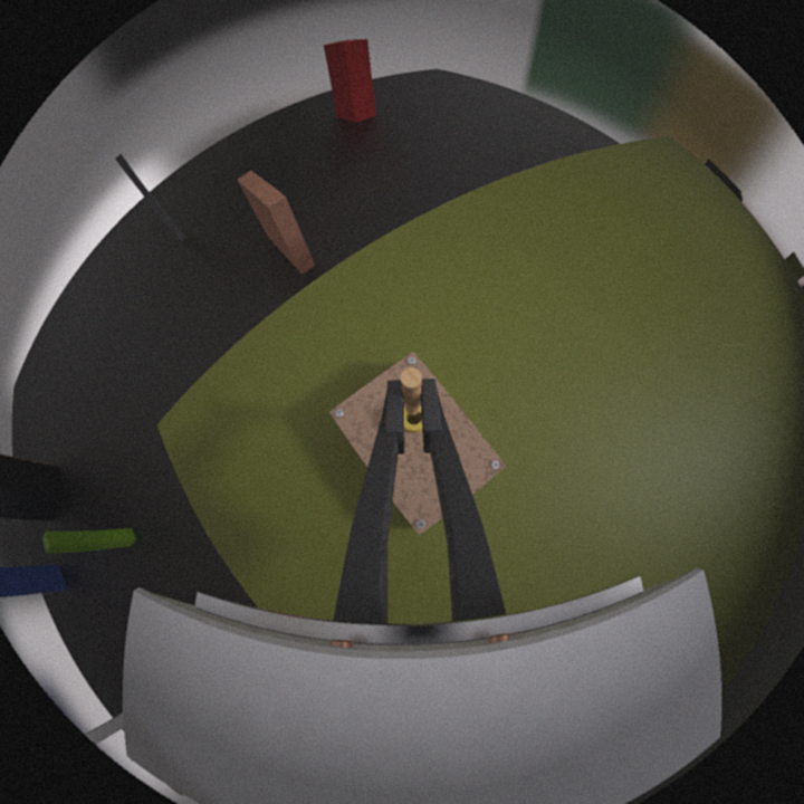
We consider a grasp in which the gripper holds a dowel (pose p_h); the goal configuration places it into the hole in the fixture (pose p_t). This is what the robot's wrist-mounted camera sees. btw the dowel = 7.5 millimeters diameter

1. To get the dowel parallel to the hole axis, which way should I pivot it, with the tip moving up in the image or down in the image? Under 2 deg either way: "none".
none
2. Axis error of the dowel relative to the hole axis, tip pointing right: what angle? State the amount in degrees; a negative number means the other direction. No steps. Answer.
0
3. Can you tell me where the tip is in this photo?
[412, 408]
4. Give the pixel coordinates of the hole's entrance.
[414, 417]
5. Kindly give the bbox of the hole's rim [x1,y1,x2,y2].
[406, 409, 421, 425]
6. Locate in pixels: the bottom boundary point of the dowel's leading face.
[412, 415]
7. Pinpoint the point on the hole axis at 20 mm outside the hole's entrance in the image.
[413, 409]
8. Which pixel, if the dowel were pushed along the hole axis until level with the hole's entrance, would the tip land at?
[412, 417]
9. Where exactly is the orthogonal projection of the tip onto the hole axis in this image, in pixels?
[413, 407]
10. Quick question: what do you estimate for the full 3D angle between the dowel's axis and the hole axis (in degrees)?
0 deg
